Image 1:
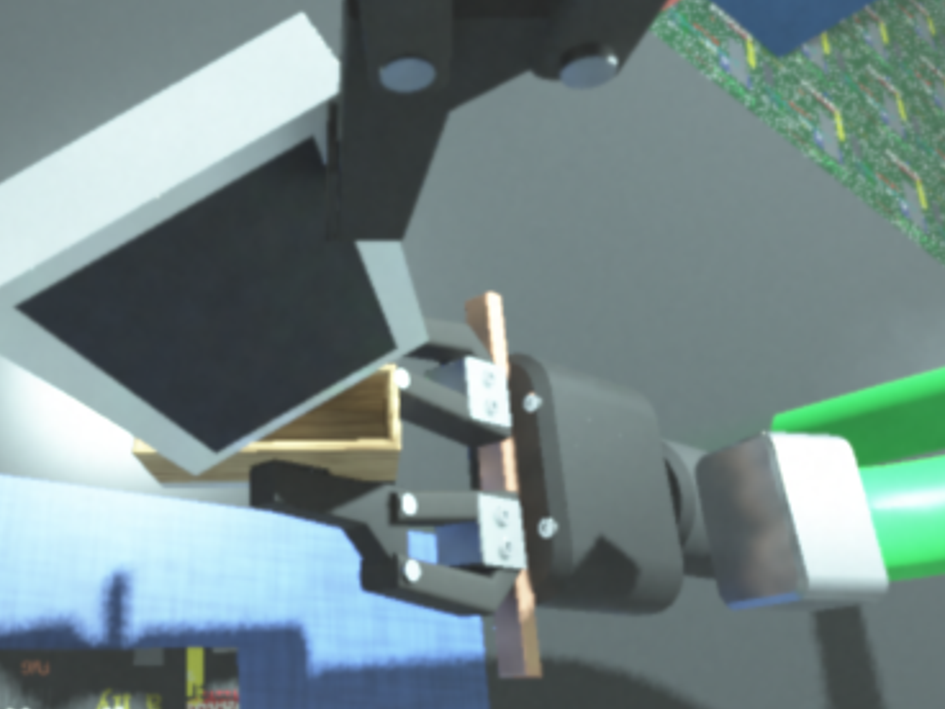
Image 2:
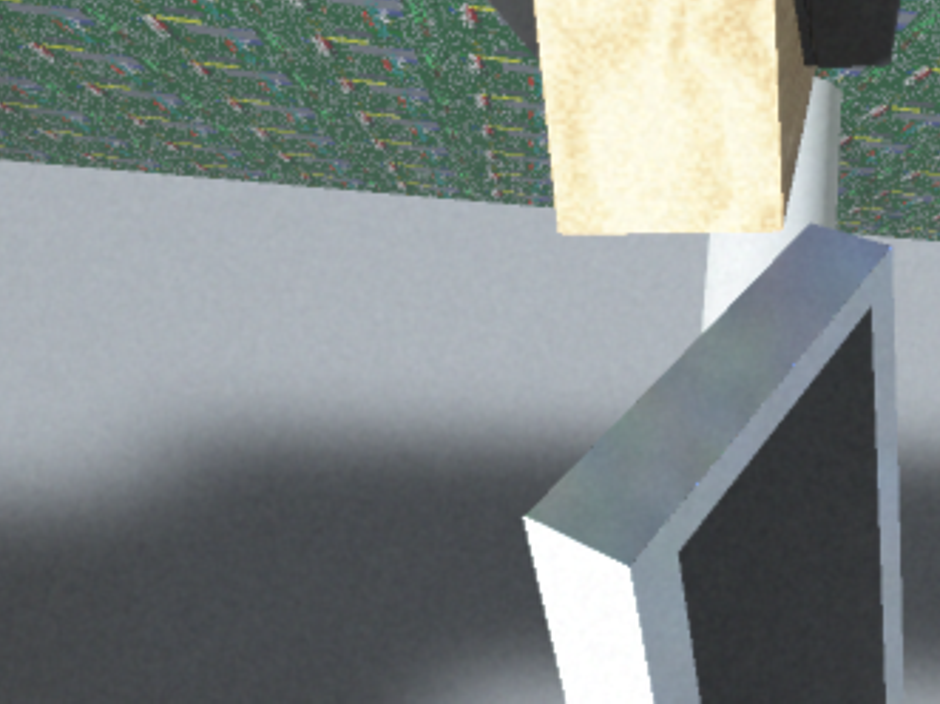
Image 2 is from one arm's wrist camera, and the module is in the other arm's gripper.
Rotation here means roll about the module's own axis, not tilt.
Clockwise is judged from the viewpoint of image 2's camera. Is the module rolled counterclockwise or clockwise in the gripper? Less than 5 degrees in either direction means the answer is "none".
Clockwise
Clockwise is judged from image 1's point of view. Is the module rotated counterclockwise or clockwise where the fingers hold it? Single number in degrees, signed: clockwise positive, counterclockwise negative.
-27
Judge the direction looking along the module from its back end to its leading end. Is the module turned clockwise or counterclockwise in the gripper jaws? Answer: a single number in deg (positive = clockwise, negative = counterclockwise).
-27
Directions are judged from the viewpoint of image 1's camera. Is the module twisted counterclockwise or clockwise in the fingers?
Counterclockwise
